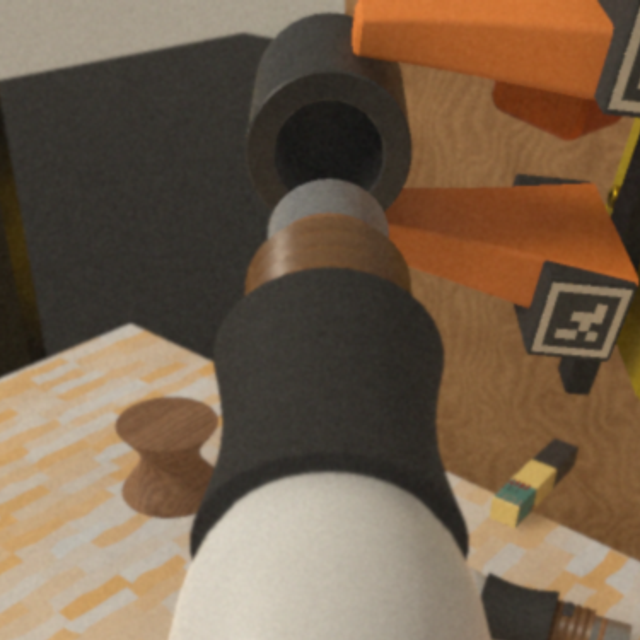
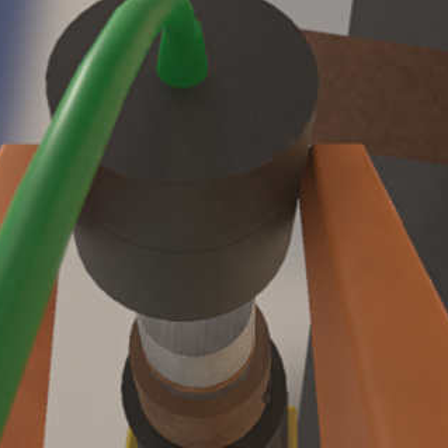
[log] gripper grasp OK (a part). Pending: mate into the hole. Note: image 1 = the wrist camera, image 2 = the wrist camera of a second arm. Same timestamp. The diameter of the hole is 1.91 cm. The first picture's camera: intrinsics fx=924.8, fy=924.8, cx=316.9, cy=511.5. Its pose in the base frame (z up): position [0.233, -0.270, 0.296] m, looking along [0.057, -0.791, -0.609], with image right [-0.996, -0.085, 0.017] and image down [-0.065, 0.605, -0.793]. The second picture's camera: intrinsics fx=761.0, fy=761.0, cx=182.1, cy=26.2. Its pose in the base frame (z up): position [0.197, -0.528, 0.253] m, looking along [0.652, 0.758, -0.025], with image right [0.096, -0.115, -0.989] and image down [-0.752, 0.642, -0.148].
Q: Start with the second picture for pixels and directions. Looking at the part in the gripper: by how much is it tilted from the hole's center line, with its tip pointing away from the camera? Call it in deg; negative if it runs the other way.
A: 1
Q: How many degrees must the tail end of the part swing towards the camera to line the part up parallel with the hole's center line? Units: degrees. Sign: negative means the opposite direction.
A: -1
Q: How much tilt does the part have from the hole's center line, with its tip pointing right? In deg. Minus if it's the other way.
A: -3
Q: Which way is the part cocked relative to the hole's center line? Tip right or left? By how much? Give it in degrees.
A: left, 3°
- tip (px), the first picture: (328, 232)
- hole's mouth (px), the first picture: (328, 157)
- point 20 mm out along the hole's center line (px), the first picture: (328, 211)
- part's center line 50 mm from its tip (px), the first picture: (328, 455)
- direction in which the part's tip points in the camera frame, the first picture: [0.01, -0.74, 0.67]
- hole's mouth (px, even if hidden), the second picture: (182, 216)
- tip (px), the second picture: (194, 298)
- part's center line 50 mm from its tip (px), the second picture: (206, 414)
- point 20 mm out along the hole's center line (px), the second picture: (182, 286)
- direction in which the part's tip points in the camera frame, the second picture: [-0.06, -0.72, -0.70]
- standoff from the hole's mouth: 23.4 mm
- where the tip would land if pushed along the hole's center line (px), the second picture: (196, 218)
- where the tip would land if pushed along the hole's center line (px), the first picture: (328, 167)
